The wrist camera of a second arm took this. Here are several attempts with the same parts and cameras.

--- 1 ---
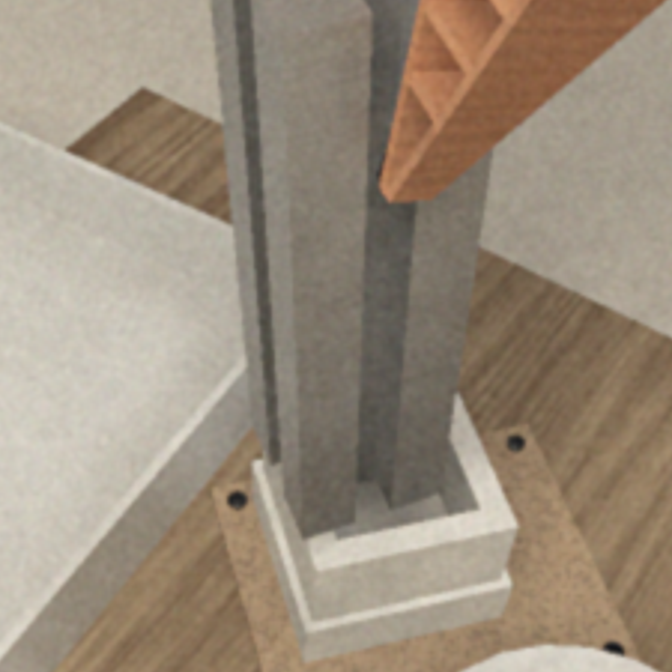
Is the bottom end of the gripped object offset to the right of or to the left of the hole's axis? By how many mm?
9 mm left
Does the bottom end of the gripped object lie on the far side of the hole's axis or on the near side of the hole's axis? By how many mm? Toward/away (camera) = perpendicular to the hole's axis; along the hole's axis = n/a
4 mm to the near side
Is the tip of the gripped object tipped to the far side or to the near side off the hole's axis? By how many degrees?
4° to the far side
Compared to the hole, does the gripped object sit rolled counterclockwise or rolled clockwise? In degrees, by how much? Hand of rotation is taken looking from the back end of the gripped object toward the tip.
5° counterclockwise
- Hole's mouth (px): [386, 465]
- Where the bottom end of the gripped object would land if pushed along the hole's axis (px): [343, 476]

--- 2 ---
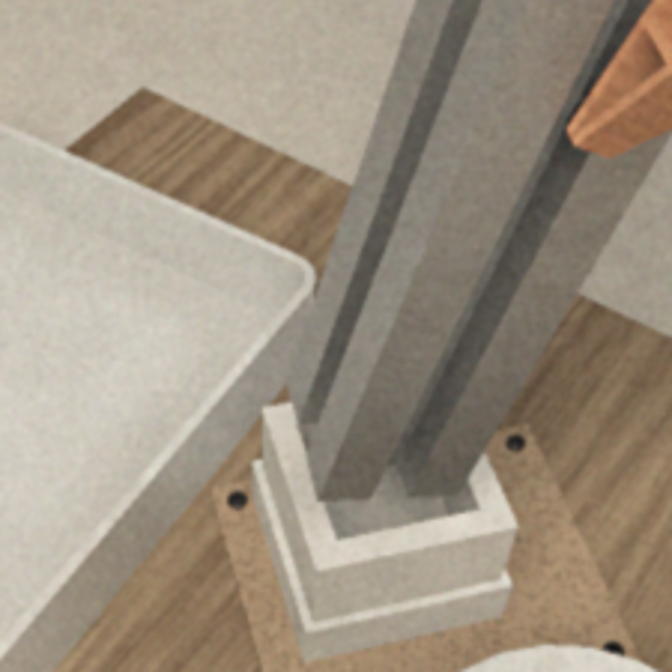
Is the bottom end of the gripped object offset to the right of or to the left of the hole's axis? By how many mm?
4 mm left
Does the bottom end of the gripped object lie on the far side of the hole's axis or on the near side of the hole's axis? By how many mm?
2 mm to the near side
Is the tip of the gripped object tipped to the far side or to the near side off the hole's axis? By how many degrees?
2° to the near side
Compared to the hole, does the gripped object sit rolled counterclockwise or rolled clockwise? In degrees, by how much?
3° clockwise
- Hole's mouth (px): [386, 465]
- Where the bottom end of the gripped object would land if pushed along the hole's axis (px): [367, 471]

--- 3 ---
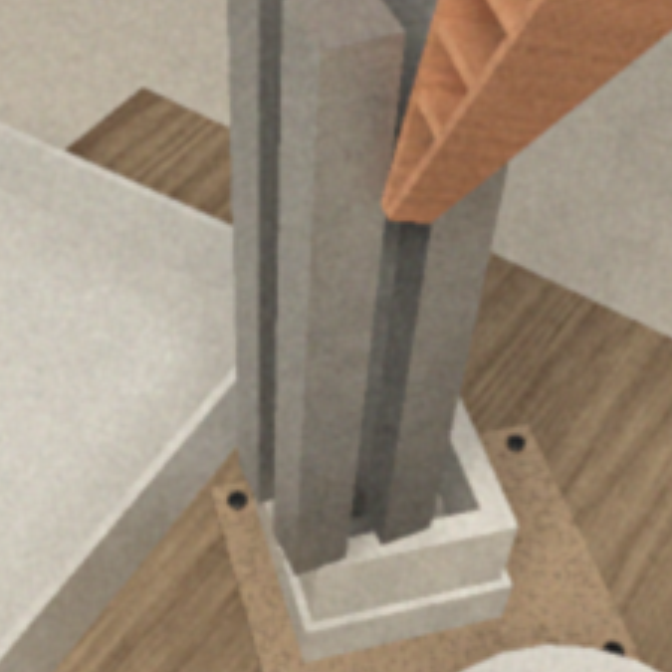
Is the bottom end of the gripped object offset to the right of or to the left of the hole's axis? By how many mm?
10 mm left
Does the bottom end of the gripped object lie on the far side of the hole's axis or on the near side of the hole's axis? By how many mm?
11 mm to the near side
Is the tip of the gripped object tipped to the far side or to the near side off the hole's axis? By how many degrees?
0°
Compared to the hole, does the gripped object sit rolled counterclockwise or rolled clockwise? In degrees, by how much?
8° counterclockwise
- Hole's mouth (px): [386, 465]
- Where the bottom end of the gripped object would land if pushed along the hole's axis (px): [332, 502]

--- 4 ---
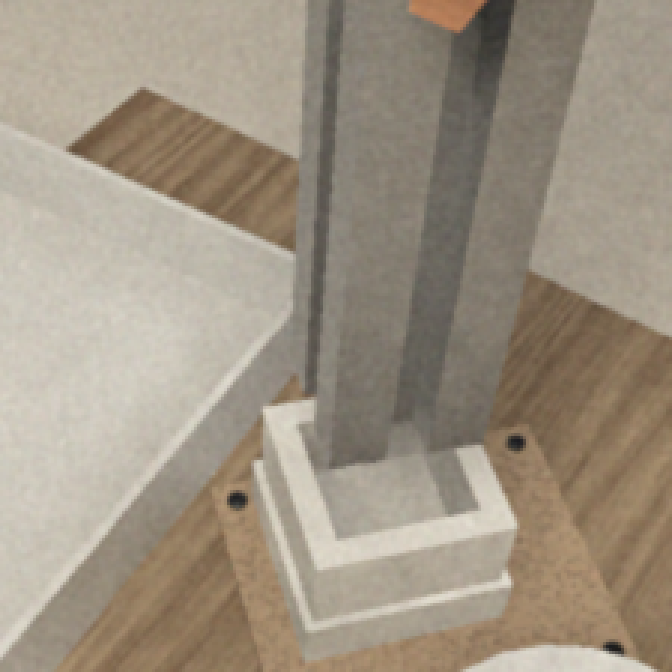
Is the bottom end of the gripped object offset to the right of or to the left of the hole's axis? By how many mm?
2 mm left
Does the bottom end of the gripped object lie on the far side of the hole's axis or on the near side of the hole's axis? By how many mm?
4 mm to the near side
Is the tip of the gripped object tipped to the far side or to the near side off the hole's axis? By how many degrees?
2° to the near side
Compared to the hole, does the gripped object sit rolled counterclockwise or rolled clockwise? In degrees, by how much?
2° clockwise
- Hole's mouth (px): [386, 465]
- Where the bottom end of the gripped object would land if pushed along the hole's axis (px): [373, 480]

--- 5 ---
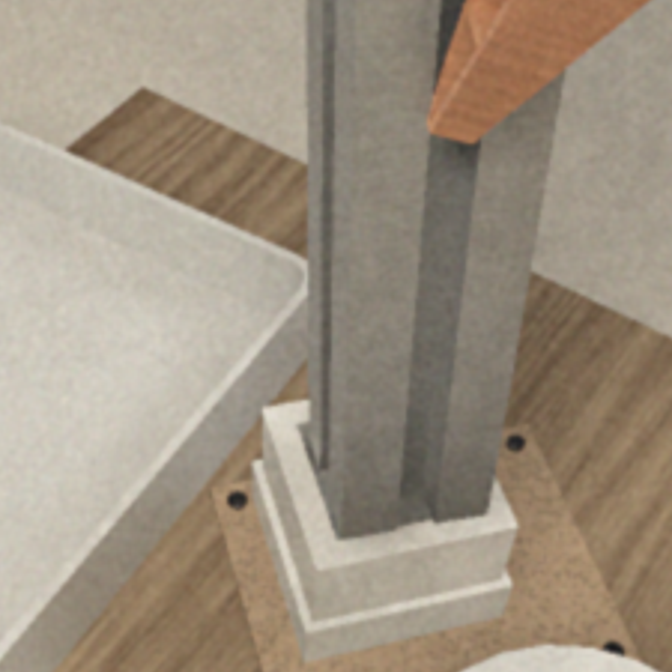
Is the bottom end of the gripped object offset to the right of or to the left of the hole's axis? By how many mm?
2 mm right
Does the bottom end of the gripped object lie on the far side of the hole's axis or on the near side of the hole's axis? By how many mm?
6 mm to the near side
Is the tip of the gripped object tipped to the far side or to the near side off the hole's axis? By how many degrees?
6° to the near side
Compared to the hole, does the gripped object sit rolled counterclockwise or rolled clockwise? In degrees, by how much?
3° clockwise
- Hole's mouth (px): [386, 465]
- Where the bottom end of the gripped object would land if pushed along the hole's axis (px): [392, 491]
